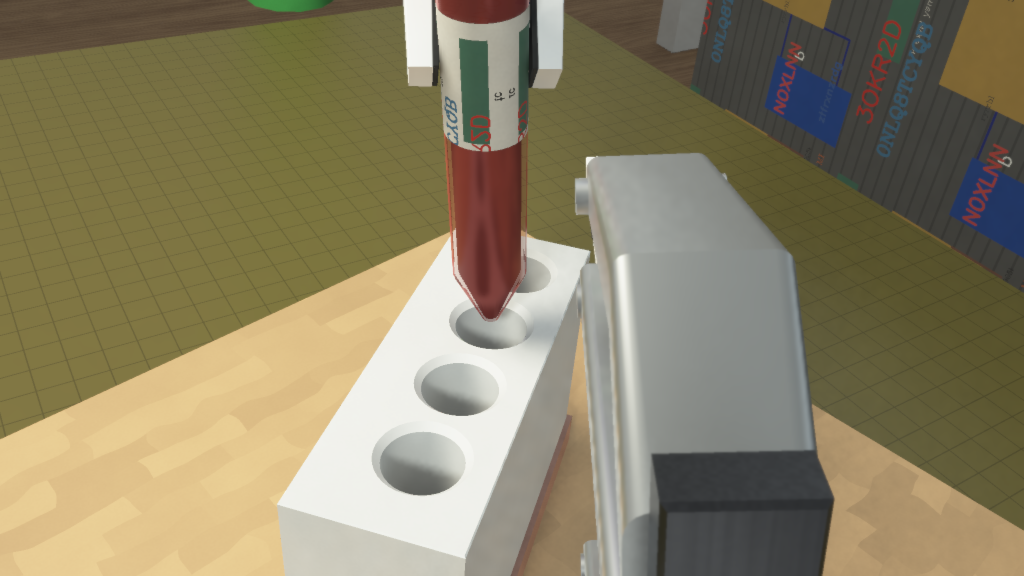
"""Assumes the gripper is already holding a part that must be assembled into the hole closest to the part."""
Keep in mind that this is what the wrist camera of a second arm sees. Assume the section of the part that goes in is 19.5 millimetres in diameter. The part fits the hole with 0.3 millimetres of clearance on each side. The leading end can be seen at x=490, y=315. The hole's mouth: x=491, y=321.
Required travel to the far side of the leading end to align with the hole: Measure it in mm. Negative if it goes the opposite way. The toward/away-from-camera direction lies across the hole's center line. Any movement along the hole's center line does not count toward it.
1
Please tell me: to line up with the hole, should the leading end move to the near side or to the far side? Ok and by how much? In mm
1 mm to the far side
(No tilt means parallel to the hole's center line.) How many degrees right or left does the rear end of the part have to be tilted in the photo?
4° right.
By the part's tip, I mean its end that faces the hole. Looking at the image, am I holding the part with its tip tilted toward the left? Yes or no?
No
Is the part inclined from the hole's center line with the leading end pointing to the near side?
No
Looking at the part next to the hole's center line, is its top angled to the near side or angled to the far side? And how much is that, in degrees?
7 deg to the near side
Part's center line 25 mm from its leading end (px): x=489, y=247
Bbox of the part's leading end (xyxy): [482, 309, 499, 322]
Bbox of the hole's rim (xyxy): [455, 299, 527, 344]
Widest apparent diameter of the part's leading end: 18 px
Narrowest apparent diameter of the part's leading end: 12 px
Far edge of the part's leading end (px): x=491, y=309
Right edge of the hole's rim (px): x=527, y=324
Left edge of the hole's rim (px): x=455, y=319
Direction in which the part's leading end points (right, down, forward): [0.00, 0.73, 0.69]
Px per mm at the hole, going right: 3.6
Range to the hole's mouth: 26.4 cm
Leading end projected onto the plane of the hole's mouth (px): x=490, y=324
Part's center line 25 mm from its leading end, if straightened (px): x=496, y=240
